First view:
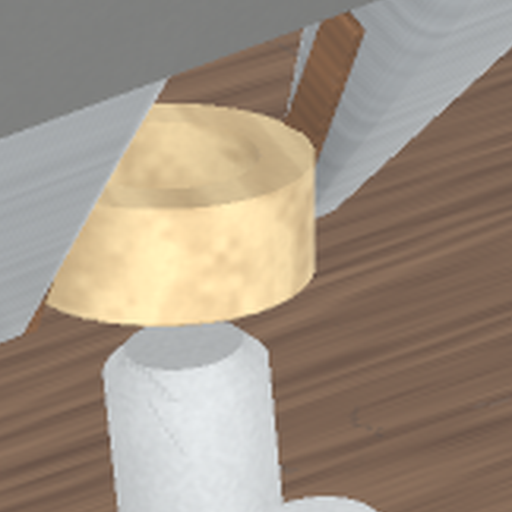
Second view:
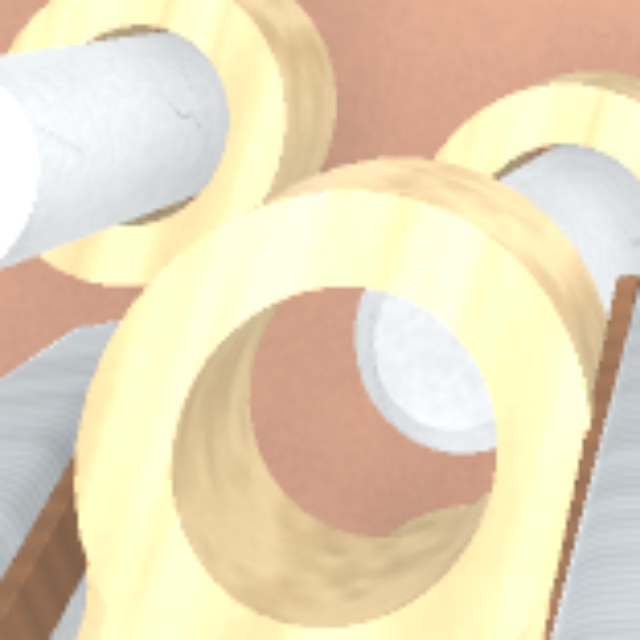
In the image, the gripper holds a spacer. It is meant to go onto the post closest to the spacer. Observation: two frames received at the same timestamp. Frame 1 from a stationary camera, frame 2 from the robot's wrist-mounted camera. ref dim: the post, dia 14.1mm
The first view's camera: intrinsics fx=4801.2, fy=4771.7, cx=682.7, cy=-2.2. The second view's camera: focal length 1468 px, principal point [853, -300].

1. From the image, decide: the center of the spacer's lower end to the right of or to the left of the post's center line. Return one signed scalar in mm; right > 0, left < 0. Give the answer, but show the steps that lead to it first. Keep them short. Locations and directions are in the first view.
Leading end at [166, 270], post at [183, 343]
Gap along the axis ≈ 7.4 mm
Pushed straight on, it lands at [174, 348]
Its miss has a component of 9.6 px left
Scale that way ≈ 11.84 px/mm
Offset = 9.6 / 11.84 = 0.8 mm
Final answer: -0.8
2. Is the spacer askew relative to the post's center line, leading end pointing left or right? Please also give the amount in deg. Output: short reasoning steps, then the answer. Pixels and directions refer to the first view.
Leading end at [166, 270]
10 mm back along its center line: [165, 160]
If it were straight, that would be at [154, 163]
The difference has a component of 10.6 px right
At about 12.04 px/mm, that's 10.6 / 12.04 = 0.9 mm
Its back end leans asin(0.9 / 10) = 5° that way, so its leading end points left
Final answer: 5° left
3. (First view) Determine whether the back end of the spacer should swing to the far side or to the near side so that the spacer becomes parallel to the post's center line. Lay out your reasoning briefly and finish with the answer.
Leading end at [166, 270]
10 mm back along its center line: [165, 160]
If it were straight, that would be at [154, 163]
The difference has a component of 2.2 px to the far side
At about 4.79 px/mm, that's 2.2 / 4.79 = 0.5 mm
Its back end leans asin(0.5 / 10) = 3° that way, so its leading end points to the near side
Final answer: Near side
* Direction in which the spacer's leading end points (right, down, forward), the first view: [-0.03, 0.95, 0.33]
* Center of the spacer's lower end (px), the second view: [392, 386]
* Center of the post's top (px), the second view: [454, 342]
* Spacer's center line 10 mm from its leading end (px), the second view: [338, 451]
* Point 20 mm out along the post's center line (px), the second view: [318, 462]
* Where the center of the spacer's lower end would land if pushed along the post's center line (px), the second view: [436, 348]
